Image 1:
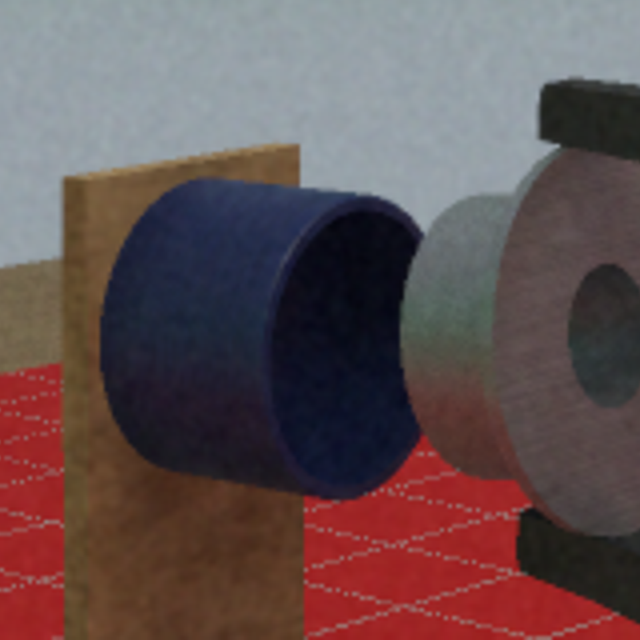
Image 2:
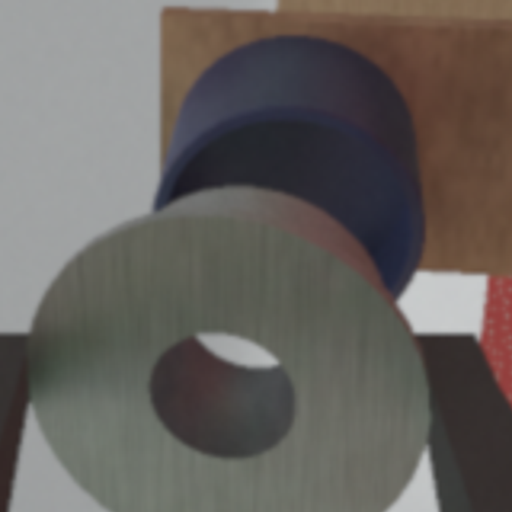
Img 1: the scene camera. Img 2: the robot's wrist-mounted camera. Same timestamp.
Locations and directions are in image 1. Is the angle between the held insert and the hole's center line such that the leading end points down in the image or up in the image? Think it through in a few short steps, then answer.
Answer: Leading end at (487, 335)
10 mm back along its center line: (554, 335)
If it were straight, that would be at (554, 344)
The difference has a component of 8.9 px up in the image
At about 8.57 px/mm, that's 8.9 / 8.57 = 1.0 mm
Its tail end leans asin(1.0 / 10) = 6° that way, so its leading end points down in the image
Final answer: down
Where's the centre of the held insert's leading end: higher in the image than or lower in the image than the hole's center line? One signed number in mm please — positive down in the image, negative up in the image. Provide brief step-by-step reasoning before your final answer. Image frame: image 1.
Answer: Leading end at (487, 335), hole at (357, 347)
Gap along the axis ≈ 20.2 mm
Pushed straight in, it lands at (358, 317)
Its miss has a component of 29.4 px up in the image
Scale that way ≈ 8.18 px/mm
Offset = 29.4 / 8.18 = 3.6 mm
Final answer: -3.6
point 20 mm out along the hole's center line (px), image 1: (485, 365)
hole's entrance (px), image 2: (287, 232)
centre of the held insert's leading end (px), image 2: (250, 309)
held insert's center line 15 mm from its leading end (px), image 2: (227, 381)
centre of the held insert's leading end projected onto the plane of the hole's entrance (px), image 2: (260, 229)
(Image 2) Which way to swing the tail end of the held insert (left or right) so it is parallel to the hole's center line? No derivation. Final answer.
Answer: right
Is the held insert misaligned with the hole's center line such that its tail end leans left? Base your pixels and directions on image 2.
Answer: yes
